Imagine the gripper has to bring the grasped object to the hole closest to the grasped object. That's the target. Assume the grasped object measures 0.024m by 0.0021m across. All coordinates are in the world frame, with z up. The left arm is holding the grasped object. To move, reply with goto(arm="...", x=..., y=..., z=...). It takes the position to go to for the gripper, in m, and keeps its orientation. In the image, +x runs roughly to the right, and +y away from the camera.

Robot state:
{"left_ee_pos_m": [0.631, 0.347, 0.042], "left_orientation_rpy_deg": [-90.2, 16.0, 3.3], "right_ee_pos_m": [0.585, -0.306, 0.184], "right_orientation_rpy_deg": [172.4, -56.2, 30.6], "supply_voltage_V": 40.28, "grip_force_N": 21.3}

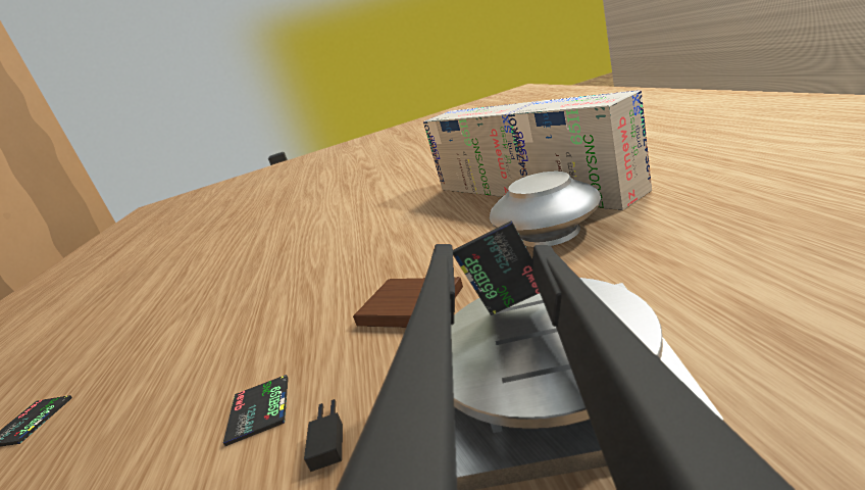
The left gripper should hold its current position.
goto(arm="left", x=0.631, y=0.347, z=0.042)

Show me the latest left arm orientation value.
[-90.2, 16.0, 3.3]
